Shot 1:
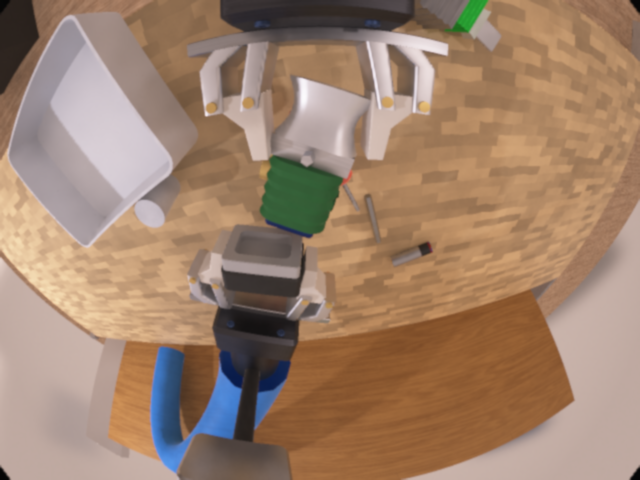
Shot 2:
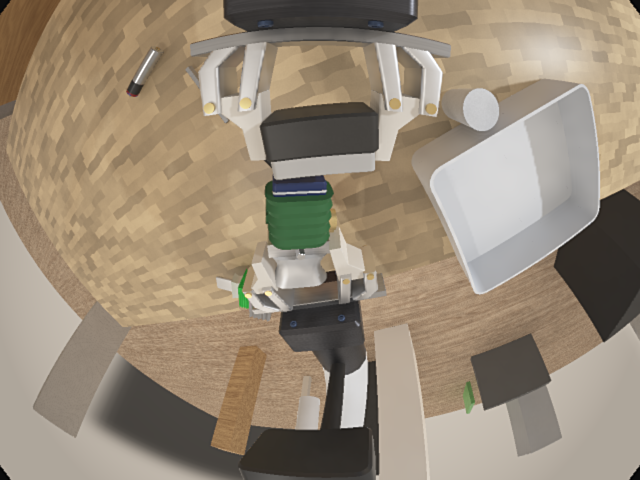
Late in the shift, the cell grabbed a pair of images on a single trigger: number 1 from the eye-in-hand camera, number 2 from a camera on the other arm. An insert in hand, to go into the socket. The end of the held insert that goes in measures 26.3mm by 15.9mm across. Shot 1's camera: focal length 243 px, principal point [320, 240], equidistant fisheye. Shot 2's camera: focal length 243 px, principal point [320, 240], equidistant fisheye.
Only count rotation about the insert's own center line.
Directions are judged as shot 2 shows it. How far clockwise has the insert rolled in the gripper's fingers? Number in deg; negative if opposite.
-10
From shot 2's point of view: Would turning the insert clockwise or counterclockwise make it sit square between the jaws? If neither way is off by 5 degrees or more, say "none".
clockwise
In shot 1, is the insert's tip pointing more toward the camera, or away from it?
away
